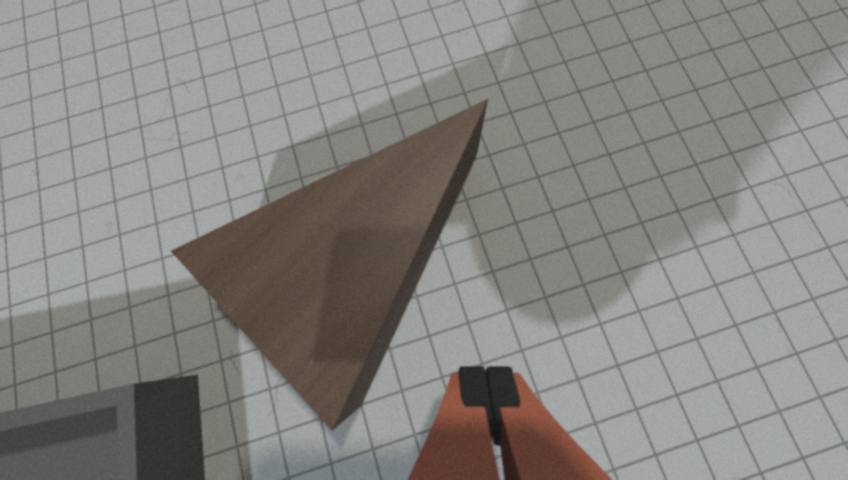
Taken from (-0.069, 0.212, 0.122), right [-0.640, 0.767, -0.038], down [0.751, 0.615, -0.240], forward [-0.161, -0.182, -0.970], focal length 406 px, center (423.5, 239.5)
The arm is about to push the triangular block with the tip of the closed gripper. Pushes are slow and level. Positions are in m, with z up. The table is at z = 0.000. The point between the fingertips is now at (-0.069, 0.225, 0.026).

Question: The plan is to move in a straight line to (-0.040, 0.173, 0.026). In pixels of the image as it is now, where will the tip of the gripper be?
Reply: (236, 330)

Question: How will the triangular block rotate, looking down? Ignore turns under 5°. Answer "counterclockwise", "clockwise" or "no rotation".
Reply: clockwise
